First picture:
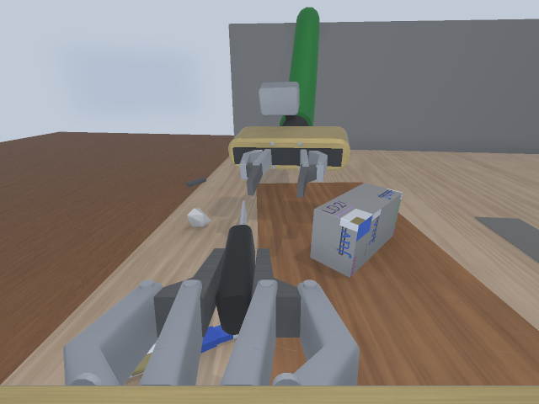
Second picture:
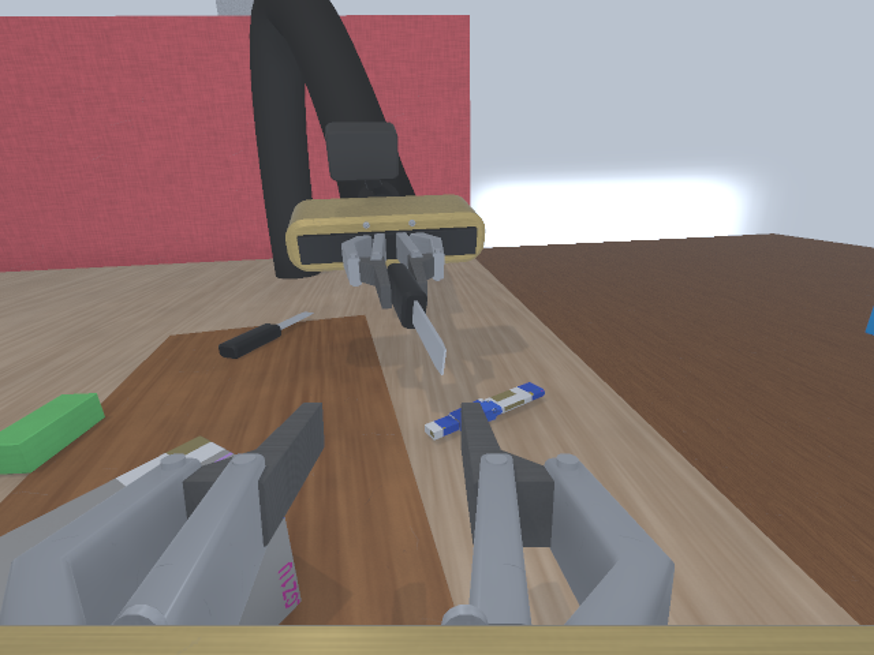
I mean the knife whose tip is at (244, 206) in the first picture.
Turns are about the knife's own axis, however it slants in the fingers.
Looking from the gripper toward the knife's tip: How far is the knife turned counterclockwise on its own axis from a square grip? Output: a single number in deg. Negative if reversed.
+7
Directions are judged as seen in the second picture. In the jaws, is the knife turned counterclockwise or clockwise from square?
Clockwise
